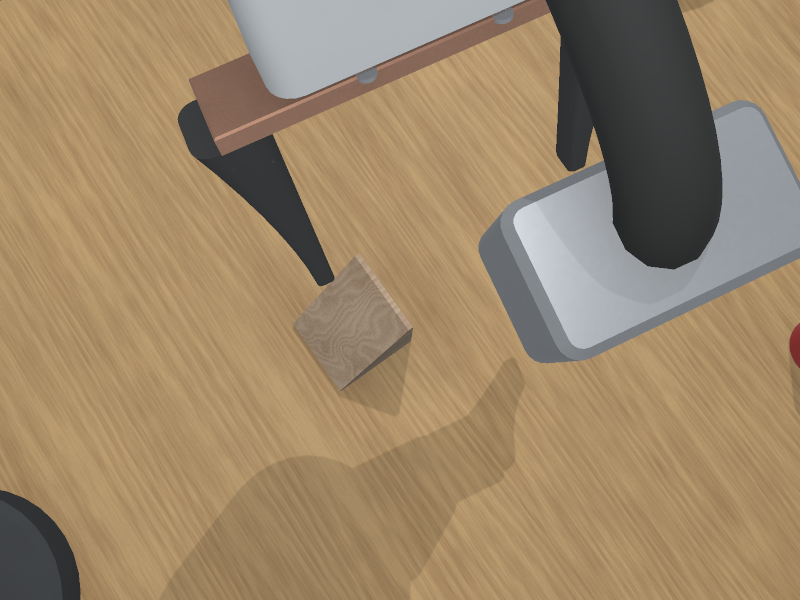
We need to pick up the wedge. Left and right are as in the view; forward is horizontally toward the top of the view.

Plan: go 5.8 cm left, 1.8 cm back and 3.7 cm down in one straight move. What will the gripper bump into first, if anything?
Nothing
